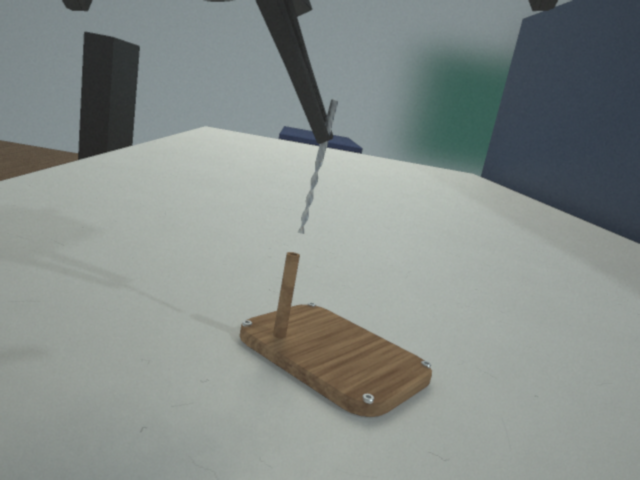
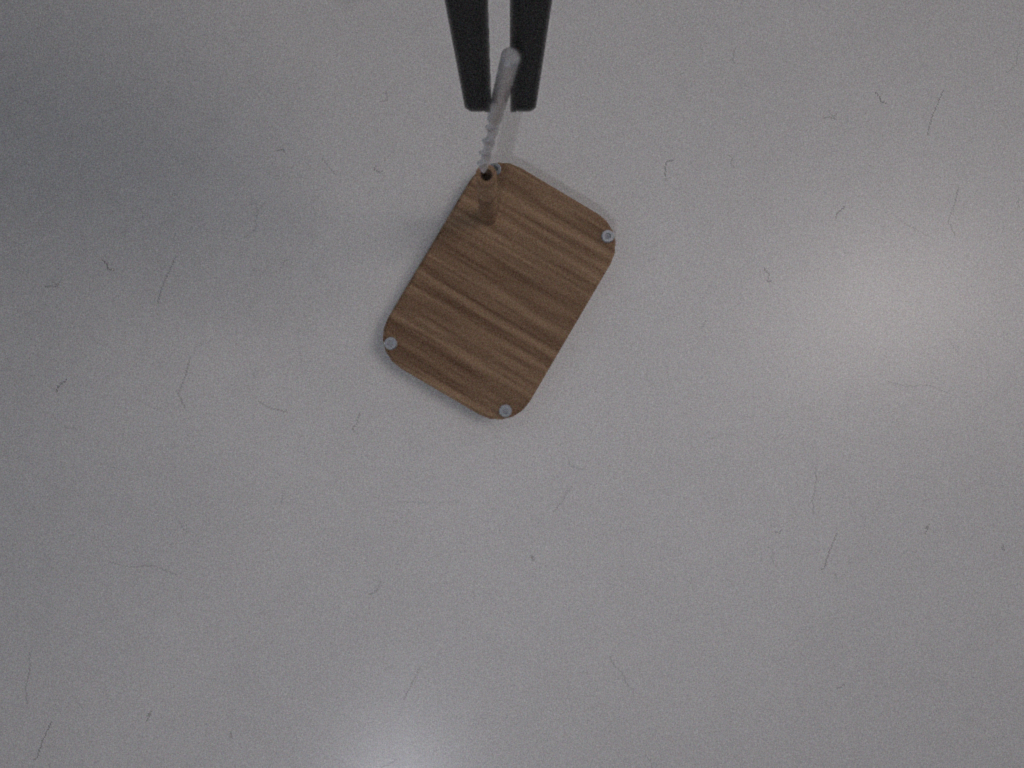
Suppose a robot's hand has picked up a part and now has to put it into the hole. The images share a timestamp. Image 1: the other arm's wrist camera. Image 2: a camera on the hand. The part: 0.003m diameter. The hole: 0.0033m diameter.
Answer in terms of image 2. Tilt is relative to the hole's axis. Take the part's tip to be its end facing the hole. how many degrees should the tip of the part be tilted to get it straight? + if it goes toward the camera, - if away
+3.8°

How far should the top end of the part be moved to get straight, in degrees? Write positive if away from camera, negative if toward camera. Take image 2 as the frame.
+3.8°

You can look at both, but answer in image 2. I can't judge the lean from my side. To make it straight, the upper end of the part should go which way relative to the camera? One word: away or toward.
away

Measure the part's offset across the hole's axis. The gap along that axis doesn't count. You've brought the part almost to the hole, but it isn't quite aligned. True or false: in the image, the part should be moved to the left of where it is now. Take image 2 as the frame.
False

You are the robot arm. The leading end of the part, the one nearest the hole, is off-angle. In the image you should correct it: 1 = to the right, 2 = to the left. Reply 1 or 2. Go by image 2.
1

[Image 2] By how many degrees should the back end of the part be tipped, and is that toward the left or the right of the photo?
6.0°, toward the left.

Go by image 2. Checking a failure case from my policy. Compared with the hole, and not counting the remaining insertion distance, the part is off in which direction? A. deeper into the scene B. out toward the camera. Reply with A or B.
B

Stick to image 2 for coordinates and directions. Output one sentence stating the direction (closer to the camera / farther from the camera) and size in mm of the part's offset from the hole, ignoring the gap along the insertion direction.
The part is 1.7 mm closer to the camera.

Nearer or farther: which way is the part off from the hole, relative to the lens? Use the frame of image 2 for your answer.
Nearer
